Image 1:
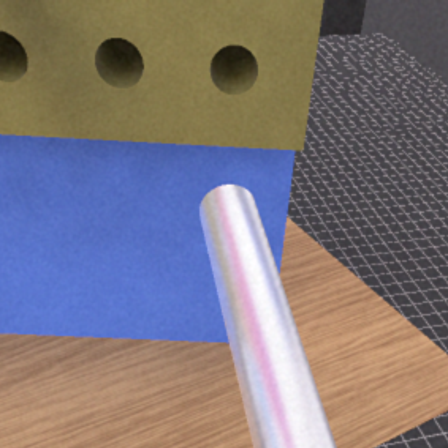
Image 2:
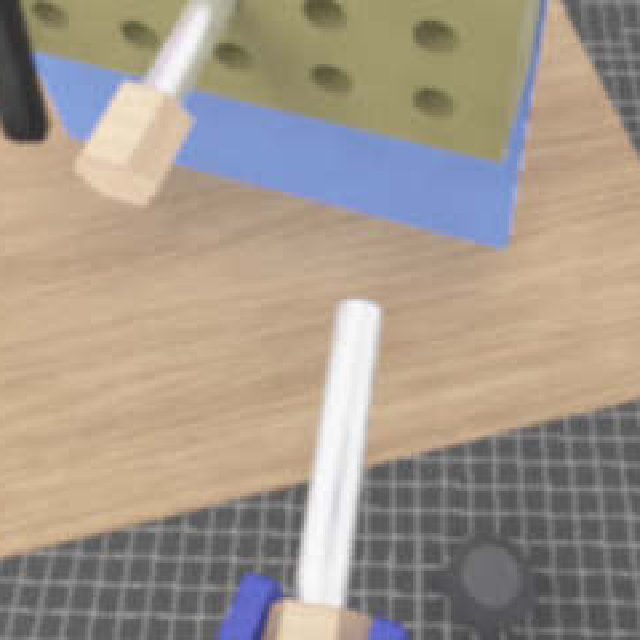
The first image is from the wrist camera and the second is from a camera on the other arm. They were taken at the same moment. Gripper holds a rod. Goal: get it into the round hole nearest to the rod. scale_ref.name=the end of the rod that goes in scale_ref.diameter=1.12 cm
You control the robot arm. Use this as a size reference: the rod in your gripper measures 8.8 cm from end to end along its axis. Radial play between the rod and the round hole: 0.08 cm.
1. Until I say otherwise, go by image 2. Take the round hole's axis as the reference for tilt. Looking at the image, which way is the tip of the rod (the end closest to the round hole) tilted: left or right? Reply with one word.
left
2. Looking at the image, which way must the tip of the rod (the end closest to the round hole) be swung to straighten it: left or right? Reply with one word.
right
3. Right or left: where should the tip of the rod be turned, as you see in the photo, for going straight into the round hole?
right
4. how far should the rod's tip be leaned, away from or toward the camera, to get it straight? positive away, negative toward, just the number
+1.6°
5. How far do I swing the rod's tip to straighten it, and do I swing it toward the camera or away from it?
1.6°, away from the camera
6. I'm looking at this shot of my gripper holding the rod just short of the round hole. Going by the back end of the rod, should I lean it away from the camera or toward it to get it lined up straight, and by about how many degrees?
Toward the camera, 1.6°
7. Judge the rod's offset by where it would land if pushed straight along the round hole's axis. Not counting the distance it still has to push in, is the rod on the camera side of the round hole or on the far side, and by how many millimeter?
On the far side, 3.2 mm.
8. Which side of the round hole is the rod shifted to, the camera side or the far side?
The far side, 3.2 mm.
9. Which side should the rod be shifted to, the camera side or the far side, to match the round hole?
The camera side, 3.2 mm.
